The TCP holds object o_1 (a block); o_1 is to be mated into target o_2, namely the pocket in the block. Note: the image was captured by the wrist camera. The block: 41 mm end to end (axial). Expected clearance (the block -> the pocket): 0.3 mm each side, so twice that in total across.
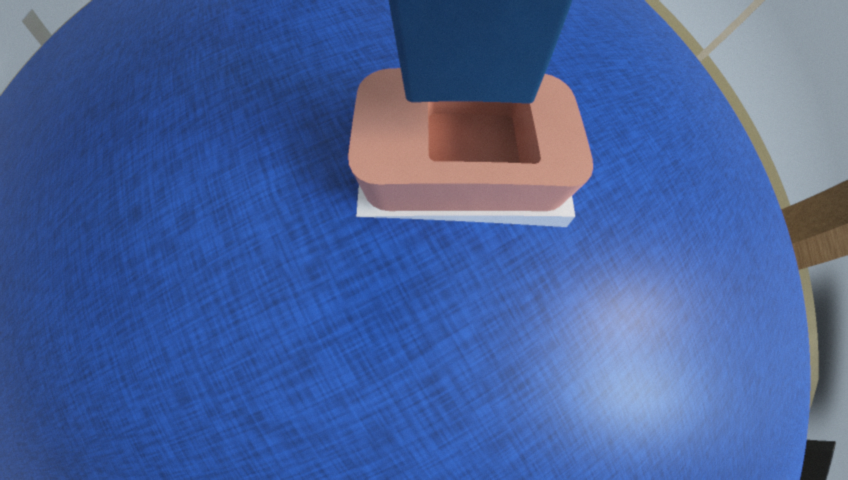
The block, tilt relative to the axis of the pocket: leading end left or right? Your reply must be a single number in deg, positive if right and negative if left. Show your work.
Leading end at (467, 57)
20 mm back along its center line: (470, 6)
If it were straight, that would be at (472, 5)
The difference has a component of 1.9 px left
At about 3.8 px/mm, that's 1.9 / 3.8 = 0.5 mm
Its rear end leans asin(0.5 / 20) = 1° that way, so its leading end points right
Answer: 1
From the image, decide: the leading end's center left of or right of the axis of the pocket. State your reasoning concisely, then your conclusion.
Leading end at (467, 57), pocket at (482, 115)
Gap along the axis ≈ 20.1 mm
Pushed straight in, it lands at (462, 97)
Its miss has a component of 22.9 px left
Scale that way ≈ 2.8 px/mm
Offset = 22.9 / 2.8 = 8.2 mm
Answer: Left
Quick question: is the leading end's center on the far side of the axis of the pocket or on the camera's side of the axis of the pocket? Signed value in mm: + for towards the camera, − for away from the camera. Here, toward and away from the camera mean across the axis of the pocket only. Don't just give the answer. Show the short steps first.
Leading end at (467, 57), pocket at (482, 115)
Gap along the axis ≈ 20.1 mm
Pushed straight in, it lands at (462, 97)
Its miss has a component of 14.3 px away from the camera
Scale that way ≈ 2.07 px/mm
Offset = 14.3 / 2.07 = 6.9 mm
Answer: -6.9
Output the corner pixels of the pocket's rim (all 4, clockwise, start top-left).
(427, 77), (524, 81), (542, 164), (428, 161)
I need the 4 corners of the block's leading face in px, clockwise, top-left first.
(408, 24), (515, 25), (535, 104), (405, 103)
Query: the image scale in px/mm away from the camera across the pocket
2.2
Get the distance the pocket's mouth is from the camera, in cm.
11.1 cm
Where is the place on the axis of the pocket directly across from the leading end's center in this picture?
(491, 76)
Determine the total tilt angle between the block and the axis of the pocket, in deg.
3°
